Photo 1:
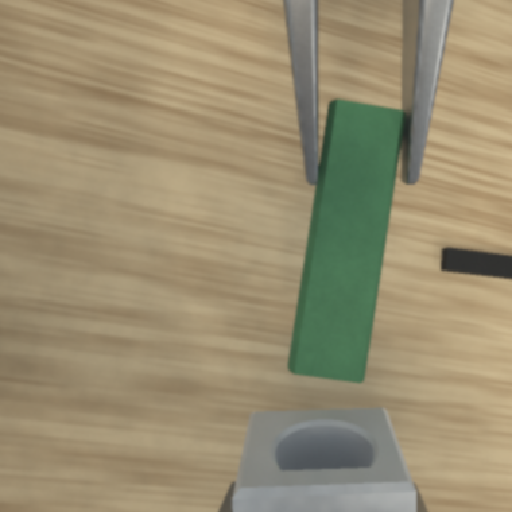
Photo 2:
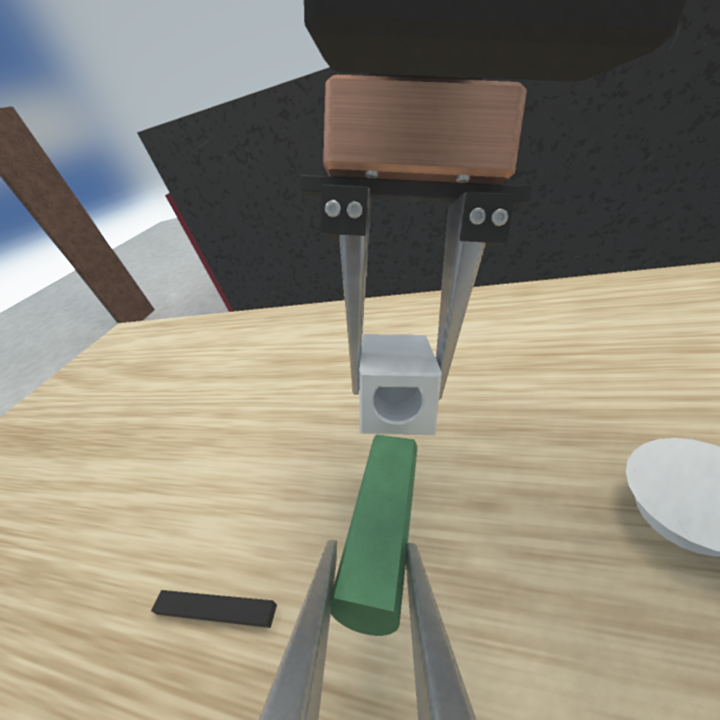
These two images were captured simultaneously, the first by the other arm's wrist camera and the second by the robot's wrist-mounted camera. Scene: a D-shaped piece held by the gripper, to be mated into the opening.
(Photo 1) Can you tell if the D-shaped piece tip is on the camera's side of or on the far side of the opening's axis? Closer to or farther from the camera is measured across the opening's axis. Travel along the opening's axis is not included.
far side
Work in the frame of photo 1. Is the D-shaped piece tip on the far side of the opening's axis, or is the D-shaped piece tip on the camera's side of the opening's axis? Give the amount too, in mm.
16 mm to the far side
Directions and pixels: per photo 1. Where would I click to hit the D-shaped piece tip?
(325, 371)
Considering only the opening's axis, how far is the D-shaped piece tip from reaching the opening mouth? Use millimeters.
10 mm
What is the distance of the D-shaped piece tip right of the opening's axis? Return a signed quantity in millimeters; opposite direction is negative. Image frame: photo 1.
0
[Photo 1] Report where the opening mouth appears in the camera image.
(324, 447)
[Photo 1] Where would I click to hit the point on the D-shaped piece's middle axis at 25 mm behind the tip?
(341, 271)
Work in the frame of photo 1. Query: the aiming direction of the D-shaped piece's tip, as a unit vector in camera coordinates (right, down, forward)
[-0.16, 0.99, 0.00]
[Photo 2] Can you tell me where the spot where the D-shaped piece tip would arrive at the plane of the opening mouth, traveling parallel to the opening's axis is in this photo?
(393, 433)
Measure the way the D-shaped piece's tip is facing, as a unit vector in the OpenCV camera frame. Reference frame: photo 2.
[0.21, -0.47, 0.86]
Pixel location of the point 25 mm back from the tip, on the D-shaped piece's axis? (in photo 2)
(385, 494)
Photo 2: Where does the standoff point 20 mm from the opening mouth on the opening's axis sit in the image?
(400, 427)
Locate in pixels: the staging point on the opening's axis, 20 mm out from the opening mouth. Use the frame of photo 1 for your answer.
(323, 357)
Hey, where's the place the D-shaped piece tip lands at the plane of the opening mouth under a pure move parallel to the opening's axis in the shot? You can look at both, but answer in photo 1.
(326, 410)
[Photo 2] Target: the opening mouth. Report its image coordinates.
(397, 401)
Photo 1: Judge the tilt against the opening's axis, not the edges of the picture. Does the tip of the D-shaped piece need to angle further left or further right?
Further right
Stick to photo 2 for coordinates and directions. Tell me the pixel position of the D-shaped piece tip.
(394, 446)
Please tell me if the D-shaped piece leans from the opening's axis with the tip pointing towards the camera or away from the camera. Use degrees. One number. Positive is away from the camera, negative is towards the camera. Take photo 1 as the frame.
-7
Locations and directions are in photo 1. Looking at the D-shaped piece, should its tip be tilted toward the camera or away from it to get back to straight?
away
